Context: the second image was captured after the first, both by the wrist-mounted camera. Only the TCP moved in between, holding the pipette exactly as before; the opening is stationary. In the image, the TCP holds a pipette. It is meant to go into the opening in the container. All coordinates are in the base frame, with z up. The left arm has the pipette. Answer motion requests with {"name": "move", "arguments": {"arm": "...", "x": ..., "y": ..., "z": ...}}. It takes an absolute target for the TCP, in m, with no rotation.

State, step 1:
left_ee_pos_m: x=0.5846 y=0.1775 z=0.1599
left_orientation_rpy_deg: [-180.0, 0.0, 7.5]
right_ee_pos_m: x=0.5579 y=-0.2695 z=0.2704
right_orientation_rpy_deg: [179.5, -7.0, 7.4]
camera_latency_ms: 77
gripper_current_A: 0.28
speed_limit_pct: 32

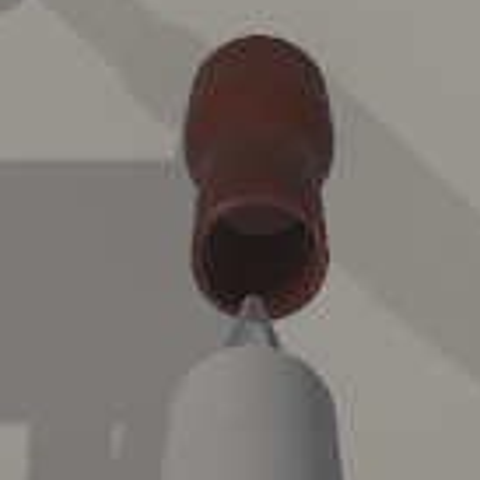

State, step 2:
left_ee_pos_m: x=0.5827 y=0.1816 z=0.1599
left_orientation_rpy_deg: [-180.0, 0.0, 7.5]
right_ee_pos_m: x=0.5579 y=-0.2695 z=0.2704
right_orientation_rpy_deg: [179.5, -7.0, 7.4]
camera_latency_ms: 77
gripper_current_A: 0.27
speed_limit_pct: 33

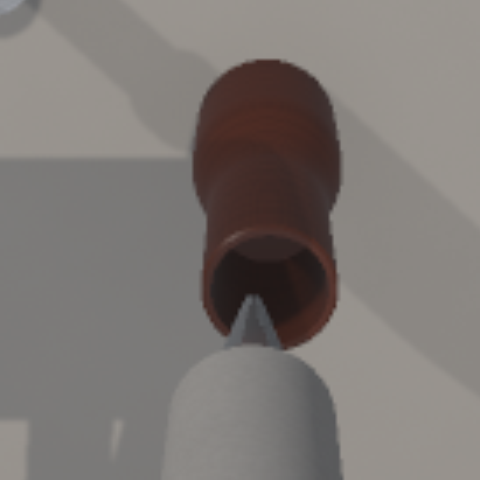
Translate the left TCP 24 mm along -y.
{"name": "move", "arguments": {"arm": "left", "x": 0.5827, "y": 0.1576, "z": 0.1599}}

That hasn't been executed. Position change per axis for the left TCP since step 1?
x=-0.0019 y=0.0041 z=0.0000
